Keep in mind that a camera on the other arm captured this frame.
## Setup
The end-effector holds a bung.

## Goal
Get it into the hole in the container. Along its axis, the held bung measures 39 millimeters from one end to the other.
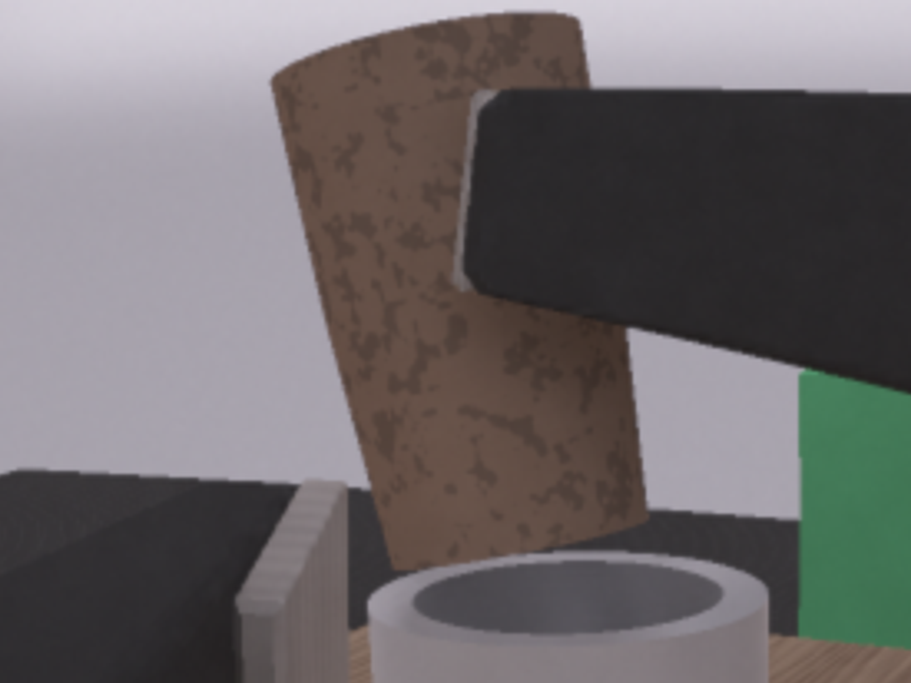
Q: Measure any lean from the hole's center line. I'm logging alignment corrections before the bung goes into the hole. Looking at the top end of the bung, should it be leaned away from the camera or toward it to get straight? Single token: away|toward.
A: toward
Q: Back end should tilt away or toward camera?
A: toward
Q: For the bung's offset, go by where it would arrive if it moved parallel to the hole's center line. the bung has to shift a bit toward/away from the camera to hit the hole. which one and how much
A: toward, 3 mm
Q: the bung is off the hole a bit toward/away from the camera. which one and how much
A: away, 3 mm
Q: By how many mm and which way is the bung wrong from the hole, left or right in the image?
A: 4 mm left
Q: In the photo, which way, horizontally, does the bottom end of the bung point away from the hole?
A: Right
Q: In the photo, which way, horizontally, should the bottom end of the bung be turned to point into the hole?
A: Left
